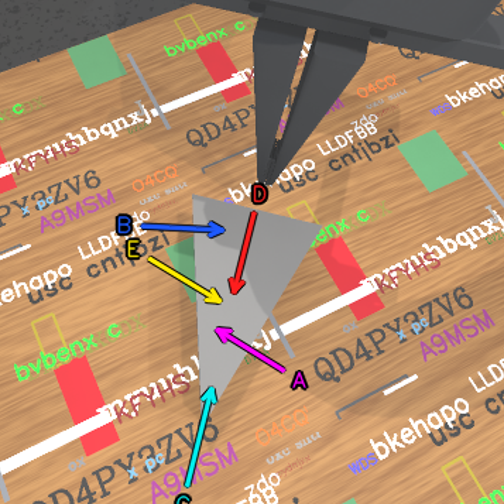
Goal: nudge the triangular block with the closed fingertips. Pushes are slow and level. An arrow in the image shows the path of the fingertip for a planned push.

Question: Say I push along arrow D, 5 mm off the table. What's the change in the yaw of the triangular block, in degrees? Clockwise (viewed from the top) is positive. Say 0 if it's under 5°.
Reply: 0
